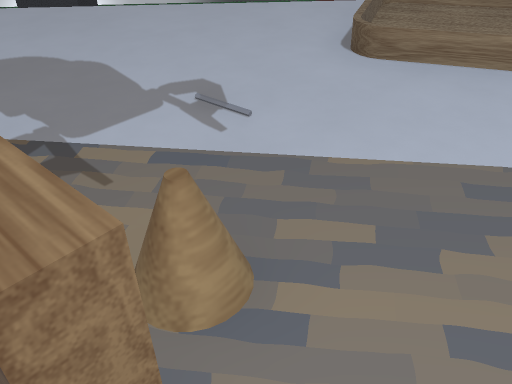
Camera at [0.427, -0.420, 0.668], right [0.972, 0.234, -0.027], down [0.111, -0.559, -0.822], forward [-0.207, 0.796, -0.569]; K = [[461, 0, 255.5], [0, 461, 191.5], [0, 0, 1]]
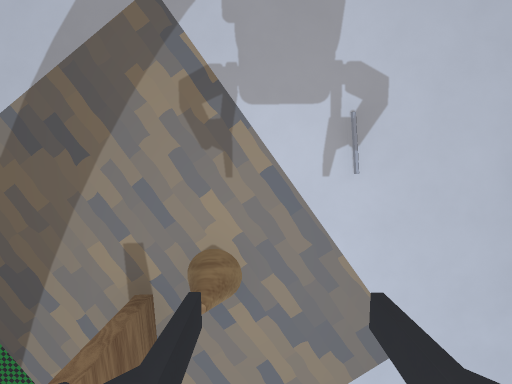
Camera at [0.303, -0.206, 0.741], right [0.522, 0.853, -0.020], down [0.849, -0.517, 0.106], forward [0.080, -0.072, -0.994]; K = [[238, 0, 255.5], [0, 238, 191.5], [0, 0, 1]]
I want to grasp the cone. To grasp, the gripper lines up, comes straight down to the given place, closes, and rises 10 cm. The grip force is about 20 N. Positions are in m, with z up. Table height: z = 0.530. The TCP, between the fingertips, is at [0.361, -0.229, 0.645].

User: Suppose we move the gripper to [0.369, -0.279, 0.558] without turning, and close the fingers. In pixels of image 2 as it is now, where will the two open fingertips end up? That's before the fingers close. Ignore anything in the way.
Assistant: [182, 283] and [271, 284]

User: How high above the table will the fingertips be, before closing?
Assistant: 0.028 m

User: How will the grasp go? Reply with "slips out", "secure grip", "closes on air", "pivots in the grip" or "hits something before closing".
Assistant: secure grip
